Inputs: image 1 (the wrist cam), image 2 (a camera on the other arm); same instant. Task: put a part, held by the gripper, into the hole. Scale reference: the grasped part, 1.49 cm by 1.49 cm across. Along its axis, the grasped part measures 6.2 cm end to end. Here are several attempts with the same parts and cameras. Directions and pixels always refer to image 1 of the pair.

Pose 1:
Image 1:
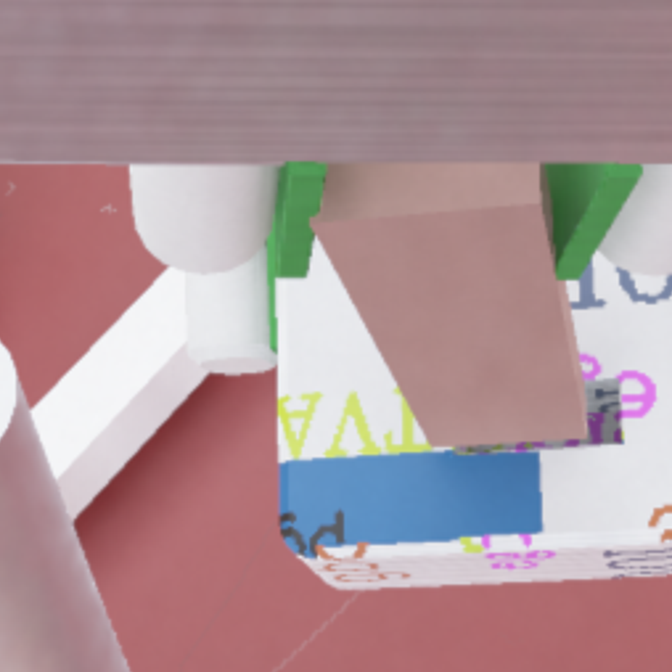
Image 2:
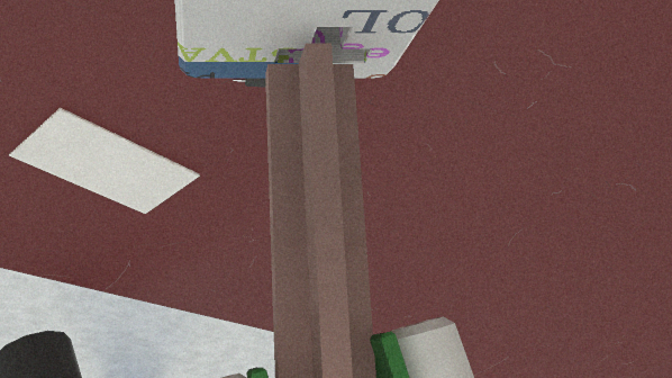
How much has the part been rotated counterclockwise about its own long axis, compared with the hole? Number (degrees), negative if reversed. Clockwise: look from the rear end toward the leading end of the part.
0
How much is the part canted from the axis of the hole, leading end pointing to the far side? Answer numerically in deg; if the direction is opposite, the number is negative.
0
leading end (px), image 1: [505, 368]
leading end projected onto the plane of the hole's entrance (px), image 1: [507, 375]
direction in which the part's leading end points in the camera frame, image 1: [0.23, 0.22, 0.95]

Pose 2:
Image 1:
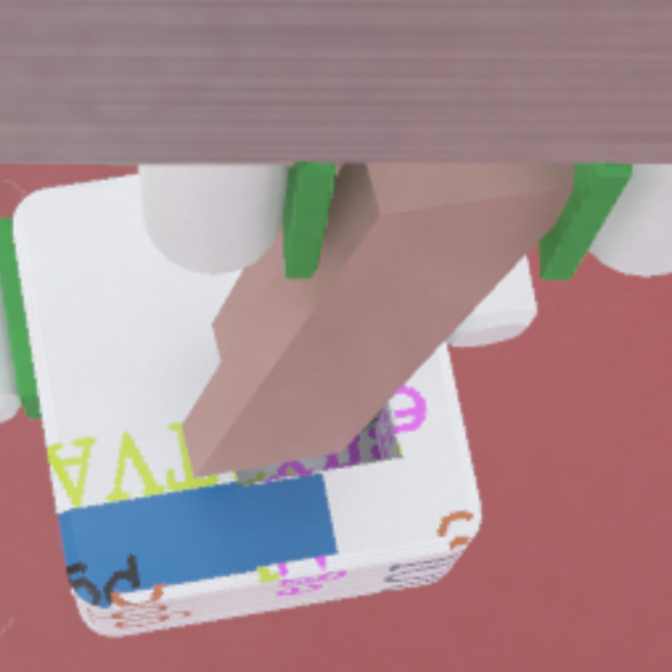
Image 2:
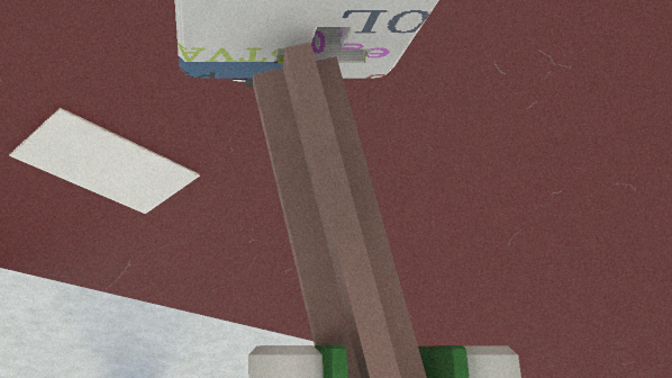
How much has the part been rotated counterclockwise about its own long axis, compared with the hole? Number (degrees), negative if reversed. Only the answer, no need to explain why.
4
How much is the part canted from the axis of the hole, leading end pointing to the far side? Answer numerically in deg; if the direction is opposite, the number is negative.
-4
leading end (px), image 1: [249, 392]
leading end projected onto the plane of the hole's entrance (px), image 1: [249, 400]
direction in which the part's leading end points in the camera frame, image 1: [-0.21, 0.27, 0.94]

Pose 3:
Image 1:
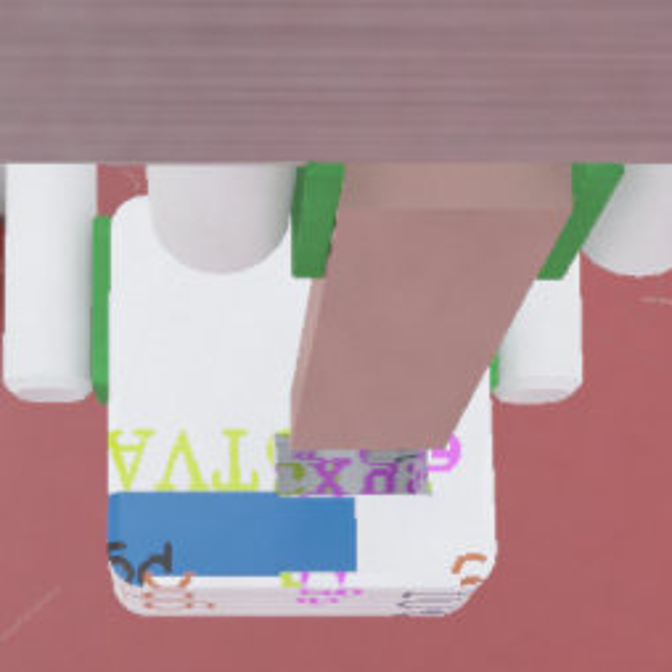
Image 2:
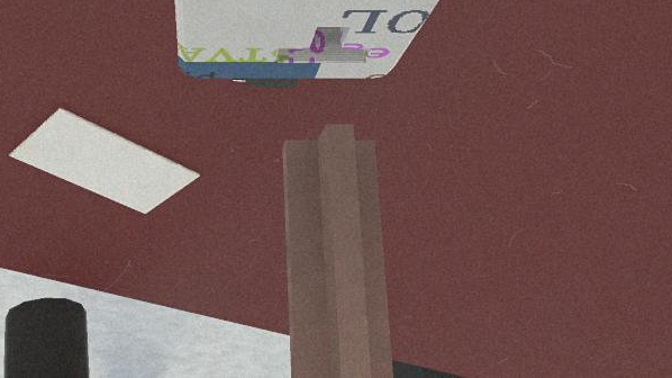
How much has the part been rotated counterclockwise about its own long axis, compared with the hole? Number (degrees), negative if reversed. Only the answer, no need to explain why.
0
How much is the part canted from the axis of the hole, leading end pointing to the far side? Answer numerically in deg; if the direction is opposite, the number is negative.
0
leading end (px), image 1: [365, 376]
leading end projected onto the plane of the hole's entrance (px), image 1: [351, 420]
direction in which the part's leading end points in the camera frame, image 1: [-0.02, 0.23, 0.97]

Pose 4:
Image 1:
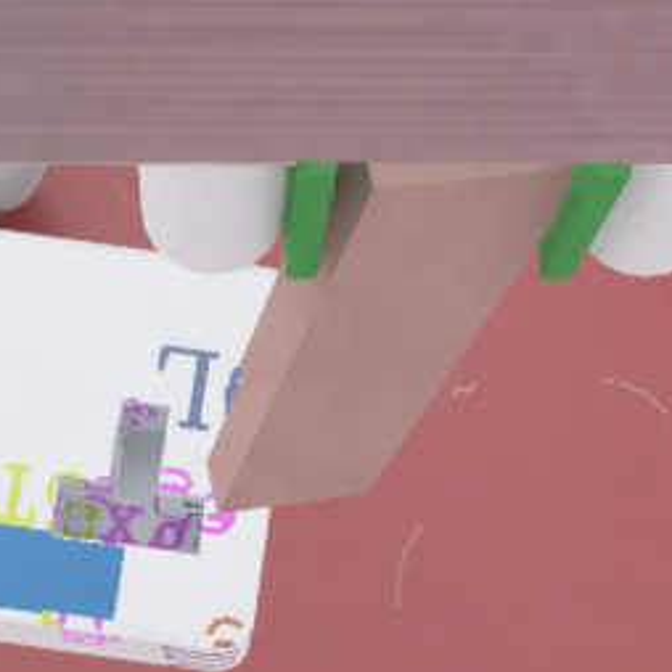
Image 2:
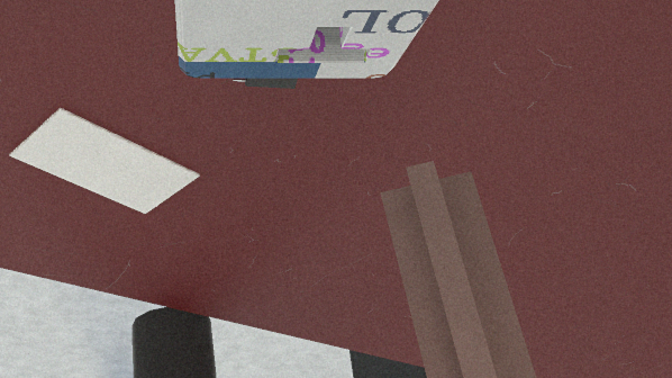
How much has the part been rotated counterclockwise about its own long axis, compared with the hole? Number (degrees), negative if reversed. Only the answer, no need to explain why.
19
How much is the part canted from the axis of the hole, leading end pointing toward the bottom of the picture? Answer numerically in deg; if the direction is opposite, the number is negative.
7
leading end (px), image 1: [276, 431]
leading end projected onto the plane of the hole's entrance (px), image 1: [266, 487]
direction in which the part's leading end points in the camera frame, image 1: [-0.17, 0.35, 0.92]

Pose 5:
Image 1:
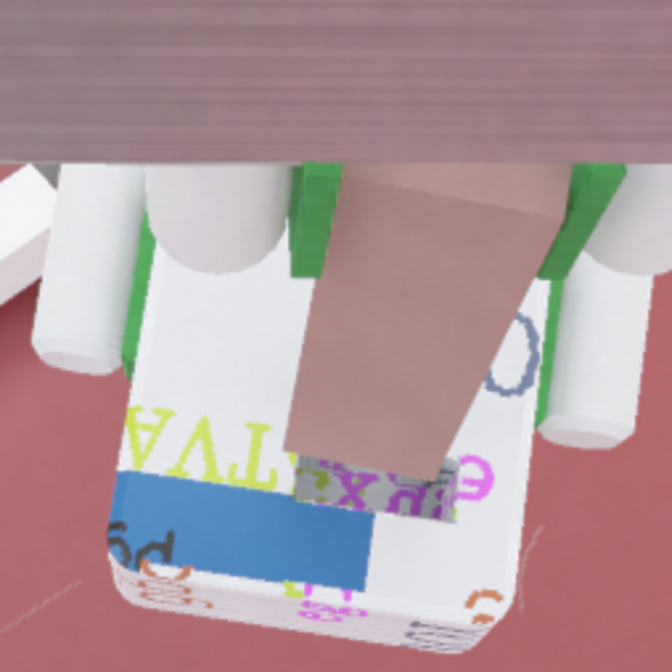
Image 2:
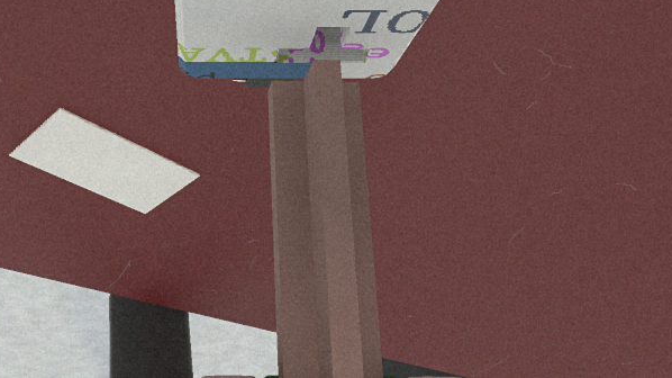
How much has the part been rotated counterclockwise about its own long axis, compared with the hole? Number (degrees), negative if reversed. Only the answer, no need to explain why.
-3
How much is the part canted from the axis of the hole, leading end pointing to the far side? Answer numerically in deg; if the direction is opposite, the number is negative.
-1
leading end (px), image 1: [371, 394]
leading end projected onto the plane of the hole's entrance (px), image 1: [365, 412]
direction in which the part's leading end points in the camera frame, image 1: [-0.03, 0.27, 0.96]

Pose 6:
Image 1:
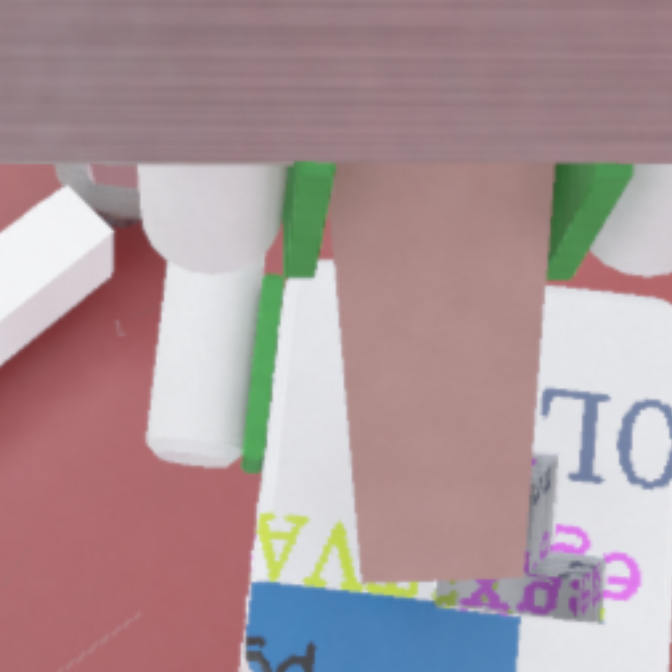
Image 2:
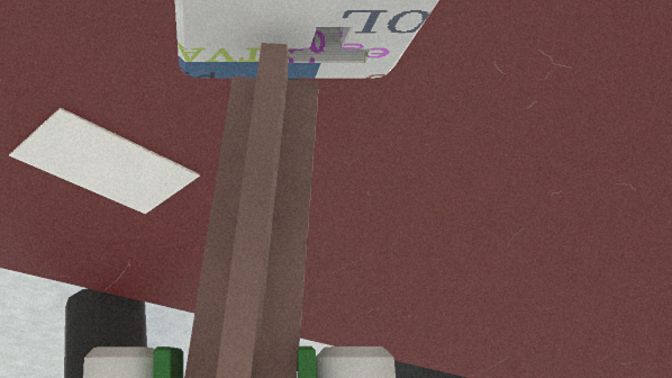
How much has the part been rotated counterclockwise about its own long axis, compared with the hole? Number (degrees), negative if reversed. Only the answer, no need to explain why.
7
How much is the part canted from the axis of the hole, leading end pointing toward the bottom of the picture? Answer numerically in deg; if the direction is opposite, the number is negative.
18
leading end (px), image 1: [438, 511]
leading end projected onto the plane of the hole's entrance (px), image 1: [431, 521]
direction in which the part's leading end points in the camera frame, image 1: [0.10, 0.51, 0.86]
